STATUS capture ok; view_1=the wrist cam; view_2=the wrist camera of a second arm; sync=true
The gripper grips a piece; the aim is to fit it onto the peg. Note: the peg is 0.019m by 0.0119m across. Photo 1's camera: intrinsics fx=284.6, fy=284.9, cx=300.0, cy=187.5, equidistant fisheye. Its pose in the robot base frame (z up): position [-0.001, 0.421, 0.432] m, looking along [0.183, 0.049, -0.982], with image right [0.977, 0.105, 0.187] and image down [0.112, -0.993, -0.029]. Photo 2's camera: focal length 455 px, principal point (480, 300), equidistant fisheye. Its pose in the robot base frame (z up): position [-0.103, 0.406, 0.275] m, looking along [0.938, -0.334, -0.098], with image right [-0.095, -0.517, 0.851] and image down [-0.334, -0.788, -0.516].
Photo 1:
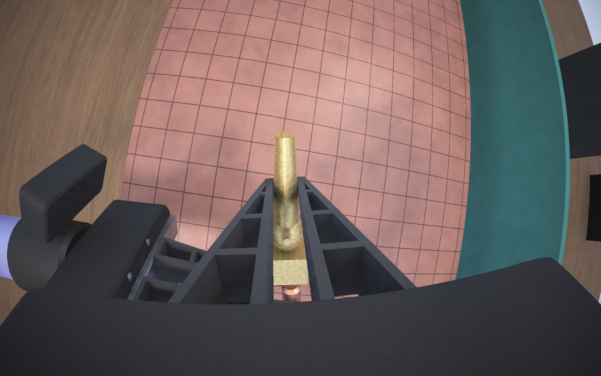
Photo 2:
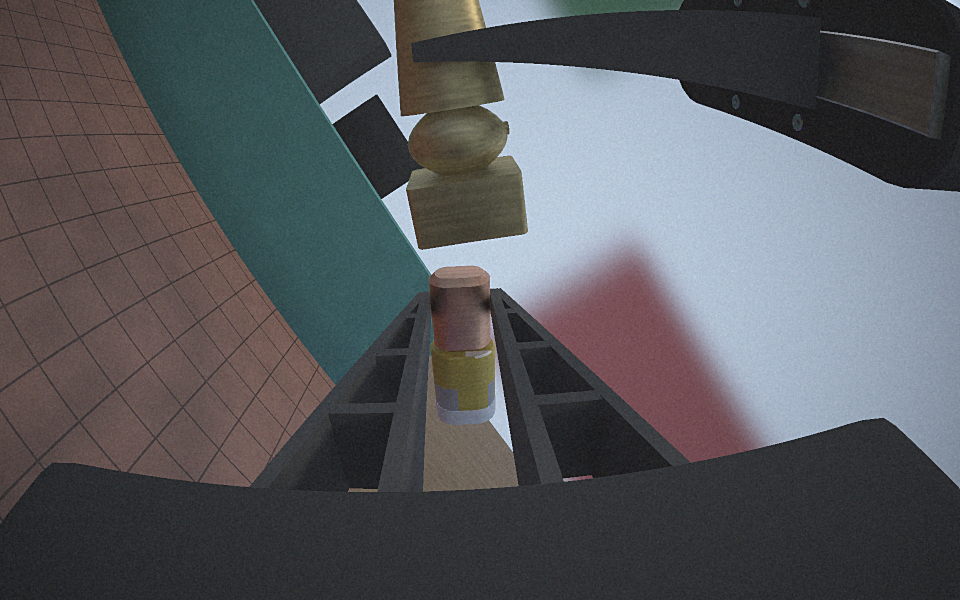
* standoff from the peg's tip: 15.2 mm
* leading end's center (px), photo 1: (287, 269)

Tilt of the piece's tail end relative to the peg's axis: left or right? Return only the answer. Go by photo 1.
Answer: right

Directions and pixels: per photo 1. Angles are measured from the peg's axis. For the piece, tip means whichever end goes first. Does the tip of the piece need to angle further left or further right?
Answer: Further right

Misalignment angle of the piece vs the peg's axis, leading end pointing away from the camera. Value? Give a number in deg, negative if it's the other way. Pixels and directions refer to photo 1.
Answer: -7

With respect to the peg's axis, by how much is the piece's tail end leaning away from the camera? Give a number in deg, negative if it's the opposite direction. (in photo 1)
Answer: 7
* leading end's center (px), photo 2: (471, 227)

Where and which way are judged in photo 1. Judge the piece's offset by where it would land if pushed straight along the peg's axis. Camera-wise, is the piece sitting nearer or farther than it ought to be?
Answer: nearer

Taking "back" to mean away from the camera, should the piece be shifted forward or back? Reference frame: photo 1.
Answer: back
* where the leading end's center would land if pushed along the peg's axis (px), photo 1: (288, 286)
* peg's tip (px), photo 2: (458, 271)
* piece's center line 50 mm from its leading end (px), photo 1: (285, 188)
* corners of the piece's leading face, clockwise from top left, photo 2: (422, 222), (517, 207), (529, 234), (417, 251)
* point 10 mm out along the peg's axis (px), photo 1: (290, 270)
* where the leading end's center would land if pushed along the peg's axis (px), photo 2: (473, 273)

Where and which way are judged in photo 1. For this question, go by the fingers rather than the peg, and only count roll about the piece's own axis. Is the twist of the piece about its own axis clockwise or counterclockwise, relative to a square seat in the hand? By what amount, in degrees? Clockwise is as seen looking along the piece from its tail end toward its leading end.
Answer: 0°
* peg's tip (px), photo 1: (290, 281)
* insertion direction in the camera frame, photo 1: [0.02, 0.89, 0.46]
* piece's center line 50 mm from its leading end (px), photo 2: (443, 52)
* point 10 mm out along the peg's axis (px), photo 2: (457, 242)
